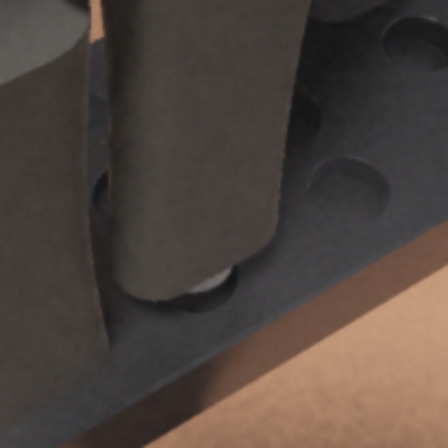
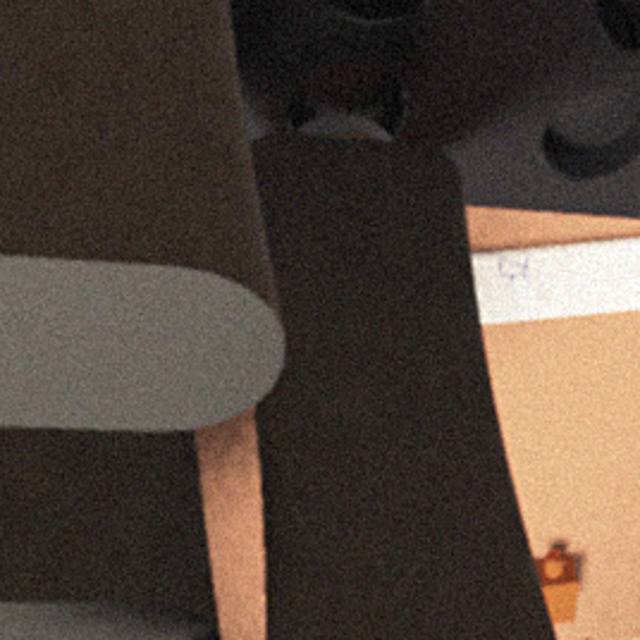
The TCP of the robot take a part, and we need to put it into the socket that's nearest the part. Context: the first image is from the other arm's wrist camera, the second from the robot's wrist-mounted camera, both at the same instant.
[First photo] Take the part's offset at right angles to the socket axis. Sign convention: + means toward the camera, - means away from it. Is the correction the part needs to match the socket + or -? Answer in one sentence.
The correction is -.
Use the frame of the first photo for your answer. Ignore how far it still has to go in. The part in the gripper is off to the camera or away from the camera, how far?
To the camera, 1.6 mm.
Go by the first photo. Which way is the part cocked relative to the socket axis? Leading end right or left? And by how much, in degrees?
Right, 1.3 degrees
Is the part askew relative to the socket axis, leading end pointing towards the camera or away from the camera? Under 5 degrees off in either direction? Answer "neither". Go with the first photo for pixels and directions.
neither
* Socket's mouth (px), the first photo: [195, 274]
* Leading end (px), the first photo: [190, 257]
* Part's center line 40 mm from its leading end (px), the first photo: [203, 77]
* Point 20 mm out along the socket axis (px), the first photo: [203, 206]
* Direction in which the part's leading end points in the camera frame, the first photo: [0.02, 0.45, 0.89]
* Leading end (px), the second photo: [338, 159]
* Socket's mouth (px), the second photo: [347, 112]
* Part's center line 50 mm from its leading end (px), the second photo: [390, 503]
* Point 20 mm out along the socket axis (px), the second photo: [364, 232]
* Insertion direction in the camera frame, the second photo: [-0.11, -0.87, 0.48]
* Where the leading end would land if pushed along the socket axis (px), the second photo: [332, 115]
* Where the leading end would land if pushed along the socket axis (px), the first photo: [188, 281]
